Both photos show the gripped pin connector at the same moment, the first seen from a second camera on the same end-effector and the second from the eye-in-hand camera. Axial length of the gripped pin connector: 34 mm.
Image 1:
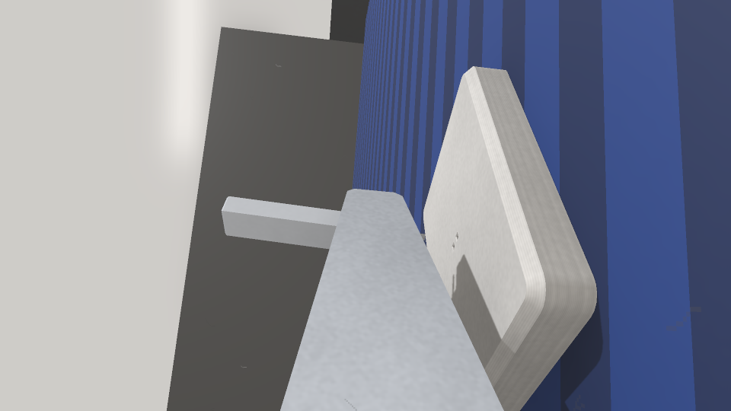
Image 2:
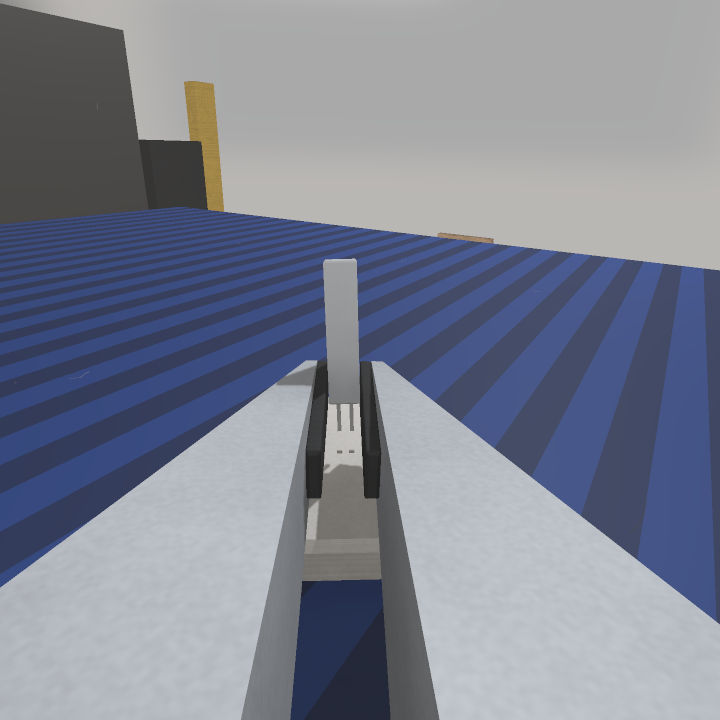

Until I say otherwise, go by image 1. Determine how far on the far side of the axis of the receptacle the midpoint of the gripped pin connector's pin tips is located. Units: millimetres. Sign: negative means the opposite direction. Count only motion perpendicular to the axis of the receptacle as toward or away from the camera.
-0.4

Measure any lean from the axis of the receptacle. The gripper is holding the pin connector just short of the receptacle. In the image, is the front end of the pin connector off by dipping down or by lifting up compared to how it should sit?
down

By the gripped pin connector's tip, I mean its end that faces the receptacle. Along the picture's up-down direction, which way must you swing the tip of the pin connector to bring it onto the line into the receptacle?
Upward

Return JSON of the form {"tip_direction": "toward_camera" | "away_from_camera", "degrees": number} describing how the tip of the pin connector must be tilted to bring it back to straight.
{"tip_direction": "away_from_camera", "degrees": 6}

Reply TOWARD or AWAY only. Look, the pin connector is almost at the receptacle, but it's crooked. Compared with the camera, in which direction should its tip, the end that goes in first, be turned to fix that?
AWAY
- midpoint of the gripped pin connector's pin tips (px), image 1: (423, 242)
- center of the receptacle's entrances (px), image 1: (455, 242)
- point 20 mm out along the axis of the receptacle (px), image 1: (339, 232)
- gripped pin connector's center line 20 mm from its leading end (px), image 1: (307, 226)
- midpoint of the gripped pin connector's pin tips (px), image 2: (345, 430)
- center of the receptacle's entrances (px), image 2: (345, 451)
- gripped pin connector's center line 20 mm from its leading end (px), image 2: (342, 335)
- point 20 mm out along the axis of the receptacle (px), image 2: (346, 364)
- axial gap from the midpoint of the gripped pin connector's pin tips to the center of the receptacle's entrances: 5.6 mm
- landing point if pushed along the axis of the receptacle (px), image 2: (345, 453)
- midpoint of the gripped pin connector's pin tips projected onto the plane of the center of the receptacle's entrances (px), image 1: (455, 244)
